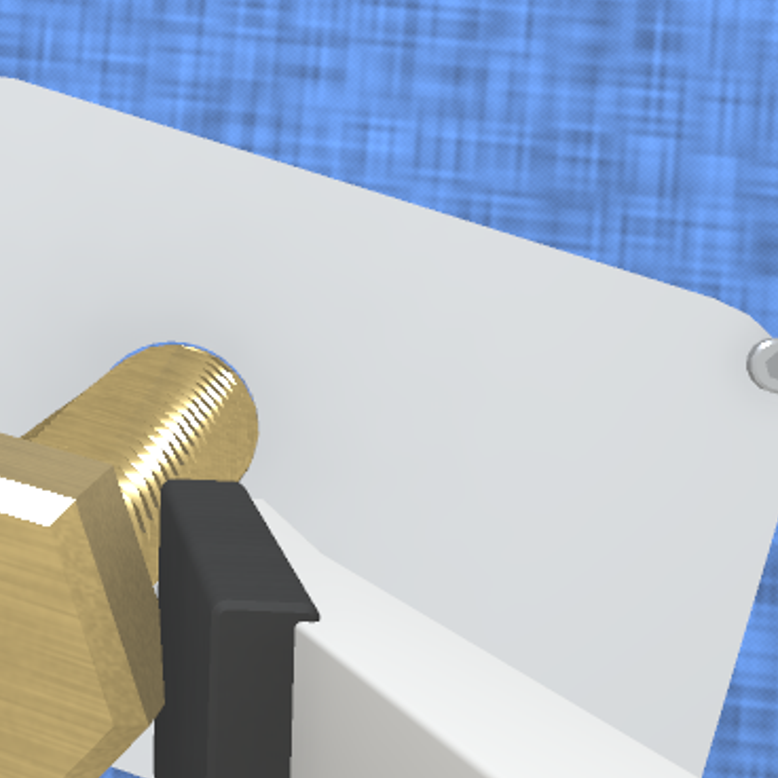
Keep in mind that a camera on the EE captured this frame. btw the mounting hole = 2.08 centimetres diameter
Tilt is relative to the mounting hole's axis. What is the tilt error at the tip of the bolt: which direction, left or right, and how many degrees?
Right, 17.3°
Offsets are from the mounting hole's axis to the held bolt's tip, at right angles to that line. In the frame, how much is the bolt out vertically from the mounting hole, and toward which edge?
1.0 mm, toward the top edge
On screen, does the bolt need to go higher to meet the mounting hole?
No
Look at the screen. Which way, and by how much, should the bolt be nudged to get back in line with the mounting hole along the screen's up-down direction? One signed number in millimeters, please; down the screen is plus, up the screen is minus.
+1.0 mm
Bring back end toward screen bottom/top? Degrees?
Toward screen top, 5.3°
